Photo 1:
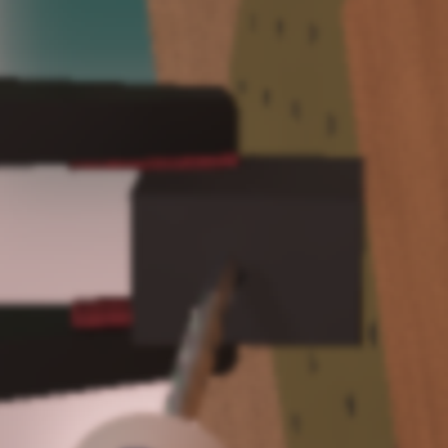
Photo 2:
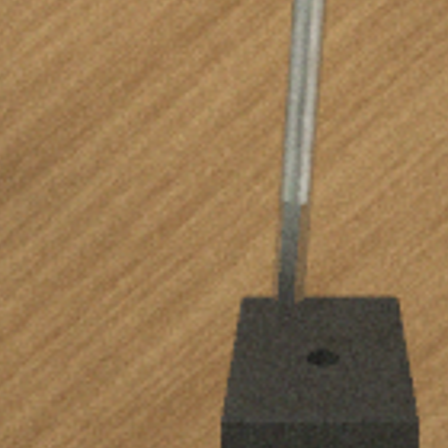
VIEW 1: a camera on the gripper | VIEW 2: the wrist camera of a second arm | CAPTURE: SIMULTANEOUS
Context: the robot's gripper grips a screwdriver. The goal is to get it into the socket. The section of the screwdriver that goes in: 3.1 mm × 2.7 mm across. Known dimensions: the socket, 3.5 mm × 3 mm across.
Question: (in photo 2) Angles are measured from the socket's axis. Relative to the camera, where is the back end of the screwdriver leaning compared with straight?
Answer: Toward the camera
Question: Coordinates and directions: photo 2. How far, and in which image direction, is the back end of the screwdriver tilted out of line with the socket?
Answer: 4° to the right
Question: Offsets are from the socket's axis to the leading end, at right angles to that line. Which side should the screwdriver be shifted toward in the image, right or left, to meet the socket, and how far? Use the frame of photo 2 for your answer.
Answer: Right, 3.2 mm
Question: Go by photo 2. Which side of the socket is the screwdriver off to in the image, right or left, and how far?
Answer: Left, 3.2 mm
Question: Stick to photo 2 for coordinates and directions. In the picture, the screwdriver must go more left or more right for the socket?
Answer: More right
